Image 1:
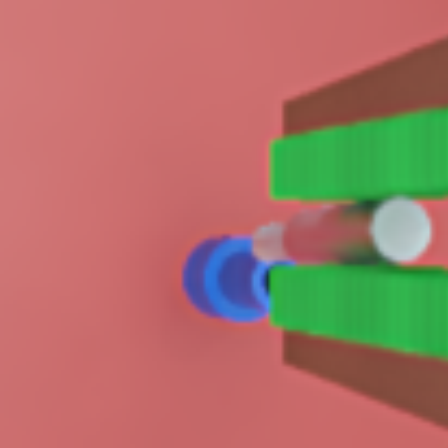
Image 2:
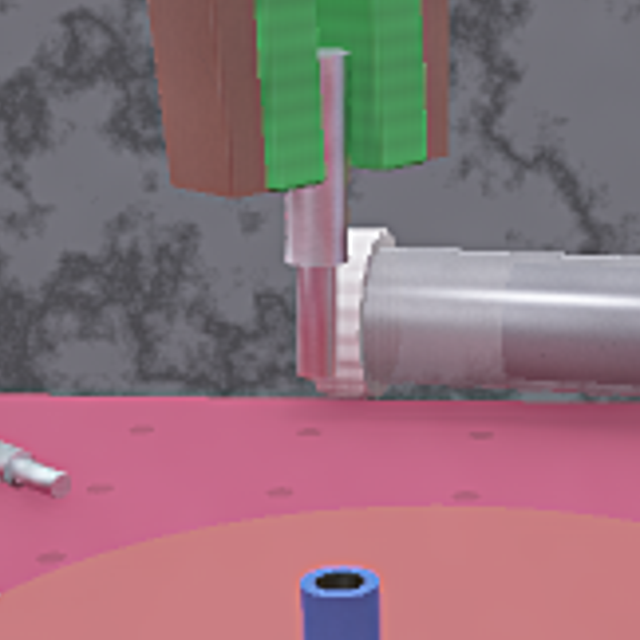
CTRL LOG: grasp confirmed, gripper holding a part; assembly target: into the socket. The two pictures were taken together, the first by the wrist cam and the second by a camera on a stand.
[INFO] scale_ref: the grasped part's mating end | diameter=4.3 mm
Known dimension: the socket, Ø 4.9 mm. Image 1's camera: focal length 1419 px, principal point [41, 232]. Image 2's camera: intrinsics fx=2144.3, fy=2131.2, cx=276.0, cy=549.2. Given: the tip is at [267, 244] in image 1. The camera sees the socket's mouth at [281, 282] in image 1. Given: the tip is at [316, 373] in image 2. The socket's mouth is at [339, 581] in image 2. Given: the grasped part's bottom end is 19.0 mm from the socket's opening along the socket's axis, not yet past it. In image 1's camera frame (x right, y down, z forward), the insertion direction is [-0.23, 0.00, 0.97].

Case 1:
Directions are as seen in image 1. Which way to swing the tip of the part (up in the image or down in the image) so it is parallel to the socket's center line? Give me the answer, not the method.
Up
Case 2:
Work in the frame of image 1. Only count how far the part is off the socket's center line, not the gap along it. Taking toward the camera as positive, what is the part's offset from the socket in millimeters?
10.0 mm
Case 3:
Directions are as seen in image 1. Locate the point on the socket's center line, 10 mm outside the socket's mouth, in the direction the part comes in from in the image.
[312, 285]
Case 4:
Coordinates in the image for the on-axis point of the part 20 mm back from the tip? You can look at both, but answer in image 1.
[342, 235]
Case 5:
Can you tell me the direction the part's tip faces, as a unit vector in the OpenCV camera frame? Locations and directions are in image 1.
[-0.23, 0.05, 0.97]
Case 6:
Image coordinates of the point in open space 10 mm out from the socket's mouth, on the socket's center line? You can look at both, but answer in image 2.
[336, 490]
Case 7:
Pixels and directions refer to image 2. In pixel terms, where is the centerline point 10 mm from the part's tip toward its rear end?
[316, 279]
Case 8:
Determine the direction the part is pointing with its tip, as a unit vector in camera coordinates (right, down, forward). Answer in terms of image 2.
[0.00, 0.94, 0.35]
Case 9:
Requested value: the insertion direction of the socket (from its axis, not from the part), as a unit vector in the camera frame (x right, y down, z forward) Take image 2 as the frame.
[0.04, 0.93, 0.37]
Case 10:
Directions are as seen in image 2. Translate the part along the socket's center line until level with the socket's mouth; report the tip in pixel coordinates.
[322, 542]
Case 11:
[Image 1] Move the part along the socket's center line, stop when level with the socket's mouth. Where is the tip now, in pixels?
[211, 242]
